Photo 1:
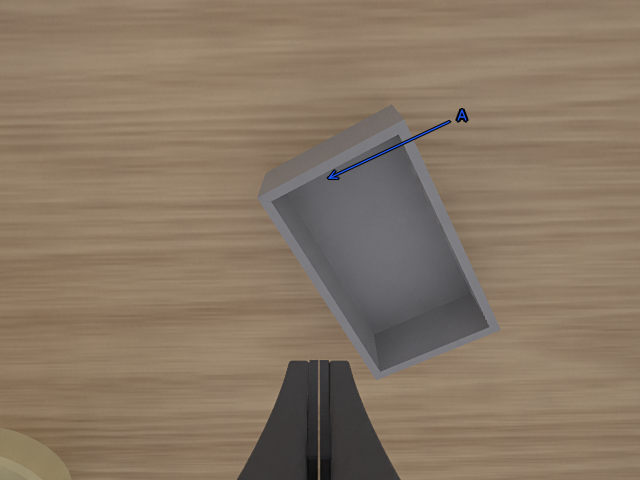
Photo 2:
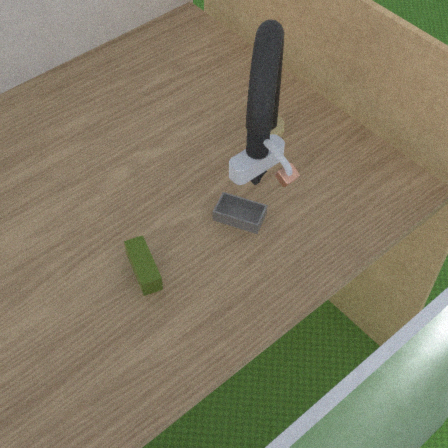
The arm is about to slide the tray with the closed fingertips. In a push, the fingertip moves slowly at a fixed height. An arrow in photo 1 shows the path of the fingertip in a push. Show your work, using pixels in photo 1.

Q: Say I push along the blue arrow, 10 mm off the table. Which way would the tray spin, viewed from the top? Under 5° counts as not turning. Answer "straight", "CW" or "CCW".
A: Center of mass: (382, 247)
Path: (449, 121) to (329, 178)
Looking along the push, its line passes 41 mm right of the center of mass.
Pushing on the right turns it counterclockwise.
Answer: CCW
